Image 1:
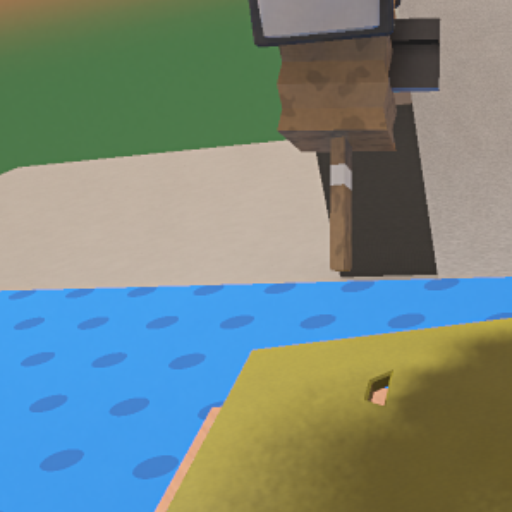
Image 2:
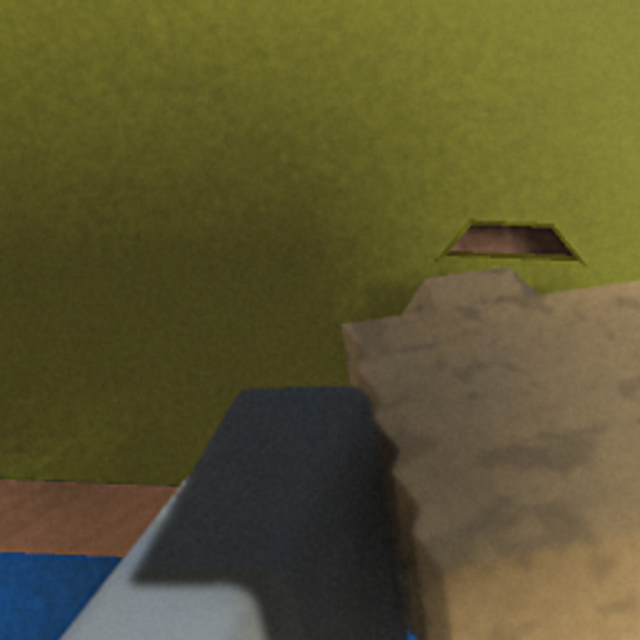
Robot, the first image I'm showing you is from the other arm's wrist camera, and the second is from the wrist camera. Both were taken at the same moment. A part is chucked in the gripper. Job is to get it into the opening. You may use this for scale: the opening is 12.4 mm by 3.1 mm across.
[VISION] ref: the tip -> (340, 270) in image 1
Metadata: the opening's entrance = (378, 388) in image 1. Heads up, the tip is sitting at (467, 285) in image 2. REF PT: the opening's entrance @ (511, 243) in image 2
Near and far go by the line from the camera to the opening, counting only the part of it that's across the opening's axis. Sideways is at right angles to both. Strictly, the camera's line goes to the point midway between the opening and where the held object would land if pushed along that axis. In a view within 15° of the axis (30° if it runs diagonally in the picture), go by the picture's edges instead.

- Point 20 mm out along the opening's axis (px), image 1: (357, 275)
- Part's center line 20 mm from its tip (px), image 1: (340, 139)
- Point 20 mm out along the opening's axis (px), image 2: (482, 309)
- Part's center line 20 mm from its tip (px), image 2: (527, 404)
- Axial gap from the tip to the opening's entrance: 21.5 mm
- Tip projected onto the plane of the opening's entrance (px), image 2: (501, 217)
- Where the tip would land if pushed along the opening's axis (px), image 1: (363, 392)

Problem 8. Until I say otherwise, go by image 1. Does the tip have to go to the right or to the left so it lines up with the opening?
Right

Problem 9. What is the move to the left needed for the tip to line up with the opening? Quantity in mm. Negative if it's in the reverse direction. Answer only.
-2.5

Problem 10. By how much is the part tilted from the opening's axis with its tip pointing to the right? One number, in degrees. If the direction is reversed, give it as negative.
-11

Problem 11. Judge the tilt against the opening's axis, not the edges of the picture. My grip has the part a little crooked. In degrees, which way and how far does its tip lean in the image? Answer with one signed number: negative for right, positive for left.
11°

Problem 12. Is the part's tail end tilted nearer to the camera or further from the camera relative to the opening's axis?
Further

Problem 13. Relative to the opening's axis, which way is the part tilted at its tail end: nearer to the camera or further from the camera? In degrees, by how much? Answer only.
Further, 18°

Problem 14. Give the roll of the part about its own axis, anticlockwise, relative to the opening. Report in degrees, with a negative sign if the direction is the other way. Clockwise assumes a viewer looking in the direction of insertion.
4
